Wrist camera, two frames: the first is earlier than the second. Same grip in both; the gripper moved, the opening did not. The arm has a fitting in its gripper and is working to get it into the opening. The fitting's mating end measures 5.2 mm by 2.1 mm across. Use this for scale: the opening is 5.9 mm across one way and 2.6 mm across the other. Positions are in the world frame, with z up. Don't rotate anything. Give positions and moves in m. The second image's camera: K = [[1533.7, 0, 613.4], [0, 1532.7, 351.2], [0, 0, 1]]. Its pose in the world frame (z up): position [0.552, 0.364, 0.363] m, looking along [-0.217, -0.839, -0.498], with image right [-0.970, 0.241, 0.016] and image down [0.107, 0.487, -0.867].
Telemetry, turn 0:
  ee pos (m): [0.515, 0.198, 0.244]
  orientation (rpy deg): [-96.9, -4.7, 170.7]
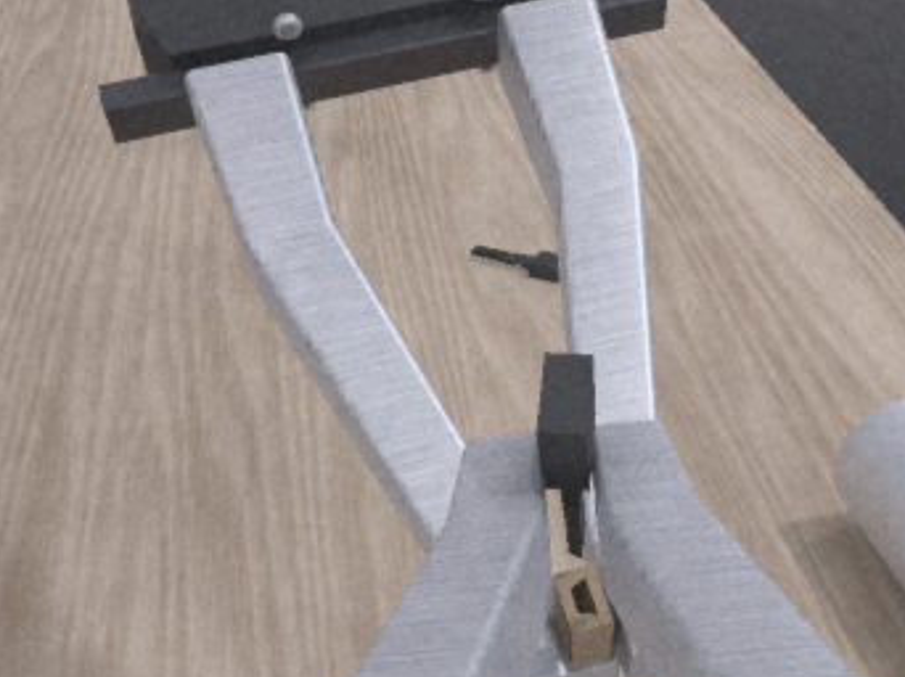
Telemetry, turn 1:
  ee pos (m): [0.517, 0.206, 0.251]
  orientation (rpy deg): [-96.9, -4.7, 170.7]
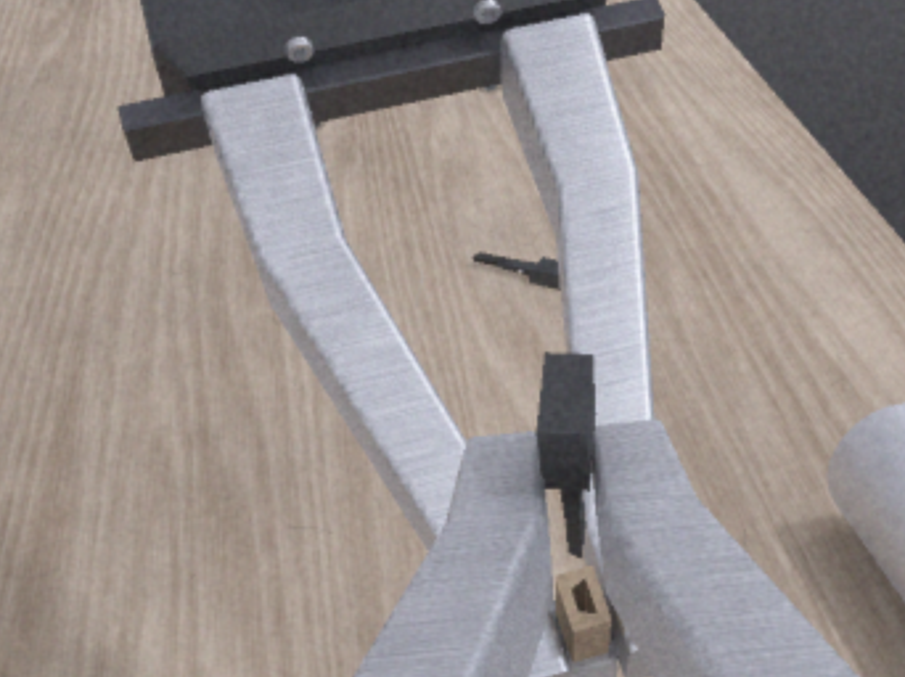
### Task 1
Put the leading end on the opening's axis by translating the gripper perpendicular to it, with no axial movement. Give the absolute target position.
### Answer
[0.517, 0.209, 0.249]
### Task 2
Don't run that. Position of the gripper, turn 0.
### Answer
[0.515, 0.198, 0.244]
